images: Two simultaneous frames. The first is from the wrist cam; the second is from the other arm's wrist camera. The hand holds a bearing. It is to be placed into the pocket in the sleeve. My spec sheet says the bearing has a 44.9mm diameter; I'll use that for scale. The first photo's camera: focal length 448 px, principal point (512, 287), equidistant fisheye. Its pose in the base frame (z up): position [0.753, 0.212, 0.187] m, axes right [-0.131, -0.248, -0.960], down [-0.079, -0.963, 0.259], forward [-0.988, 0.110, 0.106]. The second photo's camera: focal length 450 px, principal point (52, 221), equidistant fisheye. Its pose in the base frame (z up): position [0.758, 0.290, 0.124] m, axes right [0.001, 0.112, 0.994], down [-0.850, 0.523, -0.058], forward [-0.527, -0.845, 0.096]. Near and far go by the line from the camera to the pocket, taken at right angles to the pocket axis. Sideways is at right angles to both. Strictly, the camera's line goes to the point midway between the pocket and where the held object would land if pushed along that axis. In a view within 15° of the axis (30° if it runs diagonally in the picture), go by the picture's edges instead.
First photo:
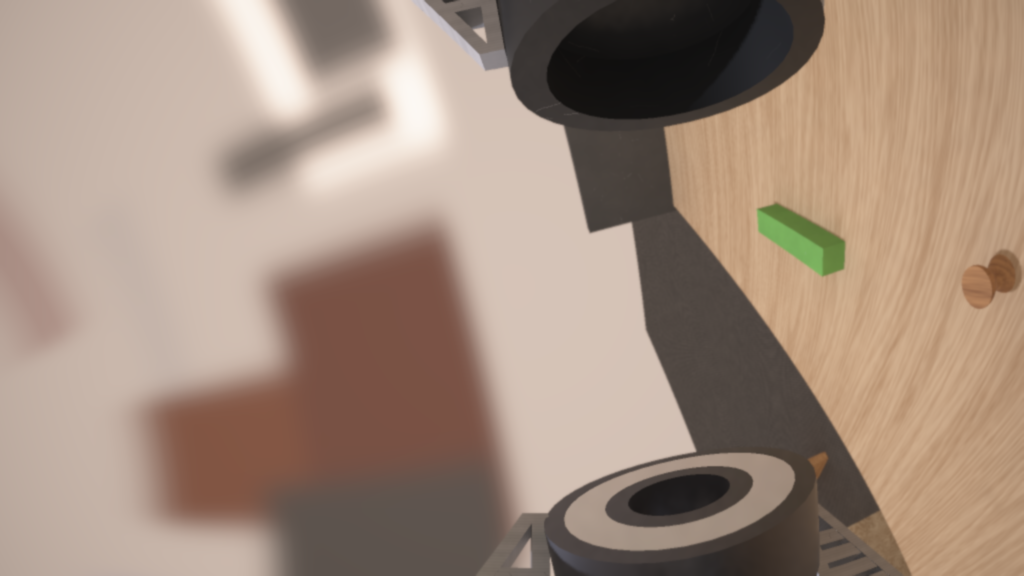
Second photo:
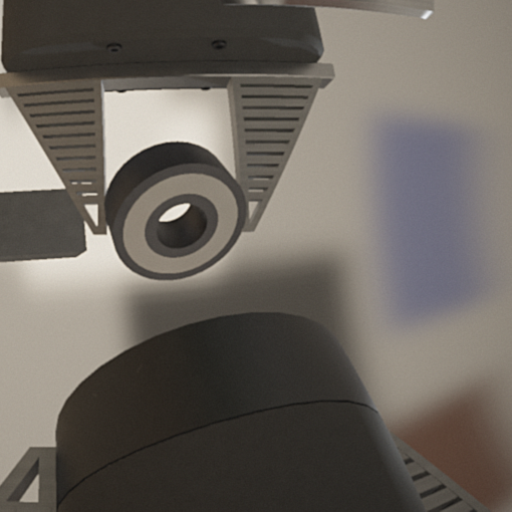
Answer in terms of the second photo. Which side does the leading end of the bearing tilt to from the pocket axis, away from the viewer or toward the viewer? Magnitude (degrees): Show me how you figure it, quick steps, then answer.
Leading end at (182, 227)
10 mm back along its center line: (173, 209)
If it were straight, that would be at (174, 211)
The difference has a component of 2.1 px toward the viewer
At about 2.53 px/mm, that's 2.1 / 2.53 = 0.8 mm
Its back end leans asin(0.8 / 10) = 5° that way, so its leading end points away from the viewer
Final answer: away, 5°
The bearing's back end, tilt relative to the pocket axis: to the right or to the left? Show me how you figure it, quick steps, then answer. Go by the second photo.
Leading end at (182, 227)
10 mm back along its center line: (173, 209)
If it were straight, that would be at (174, 211)
The difference has a component of 1.2 px to the left
At about 2.98 px/mm, that's 1.2 / 2.98 = 0.4 mm
Its back end leans asin(0.4 / 10) = 2° that way, so its leading end points to the right
Final answer: left
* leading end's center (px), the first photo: (678, 493)
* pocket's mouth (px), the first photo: (673, 64)
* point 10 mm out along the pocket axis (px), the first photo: (689, 114)
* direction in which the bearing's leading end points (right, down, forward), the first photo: [-0.20, -0.97, 0.15]
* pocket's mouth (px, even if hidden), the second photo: (207, 422)
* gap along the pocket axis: 71.2 mm
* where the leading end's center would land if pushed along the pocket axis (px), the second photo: (259, 418)
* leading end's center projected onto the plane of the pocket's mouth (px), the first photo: (610, 73)
